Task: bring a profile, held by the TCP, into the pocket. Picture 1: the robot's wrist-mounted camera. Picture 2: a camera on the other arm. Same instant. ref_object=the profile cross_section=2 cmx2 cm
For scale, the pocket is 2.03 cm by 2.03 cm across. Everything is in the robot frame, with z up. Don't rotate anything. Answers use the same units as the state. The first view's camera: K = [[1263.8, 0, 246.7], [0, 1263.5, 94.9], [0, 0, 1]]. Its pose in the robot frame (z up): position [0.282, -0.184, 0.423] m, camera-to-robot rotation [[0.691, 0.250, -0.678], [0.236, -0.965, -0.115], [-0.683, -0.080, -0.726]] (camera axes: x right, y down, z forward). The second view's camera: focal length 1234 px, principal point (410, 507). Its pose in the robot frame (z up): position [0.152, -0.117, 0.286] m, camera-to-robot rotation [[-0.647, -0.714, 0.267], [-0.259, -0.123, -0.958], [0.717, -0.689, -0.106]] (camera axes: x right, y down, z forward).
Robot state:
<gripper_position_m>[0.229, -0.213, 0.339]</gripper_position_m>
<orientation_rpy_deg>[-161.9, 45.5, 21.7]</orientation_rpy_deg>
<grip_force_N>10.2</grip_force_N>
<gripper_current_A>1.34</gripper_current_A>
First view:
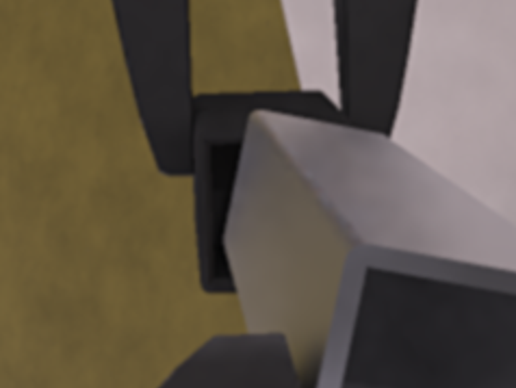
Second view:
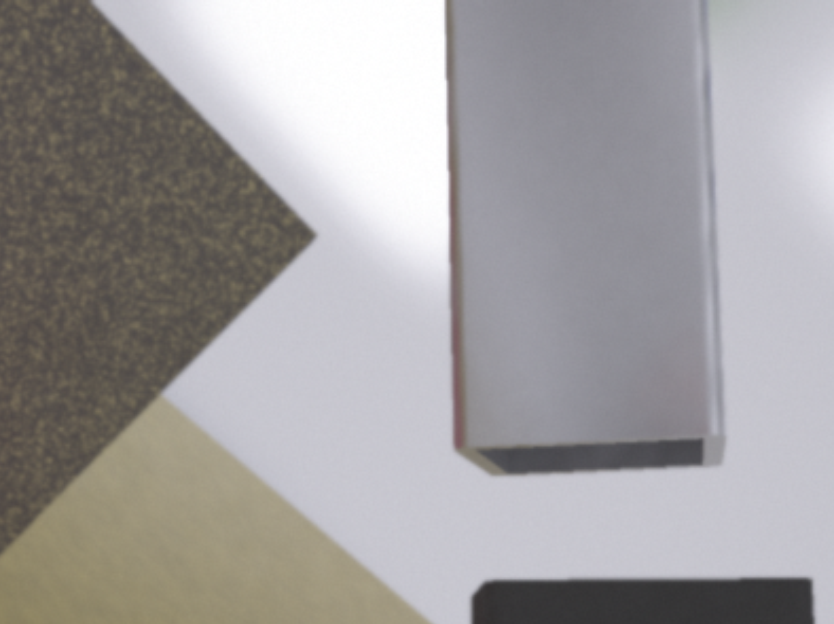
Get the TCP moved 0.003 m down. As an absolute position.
[0.229, -0.213, 0.336]
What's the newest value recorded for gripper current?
1.34 A
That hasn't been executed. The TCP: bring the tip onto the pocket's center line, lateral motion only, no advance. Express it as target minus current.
[-0.001, -0.005, 0.001]
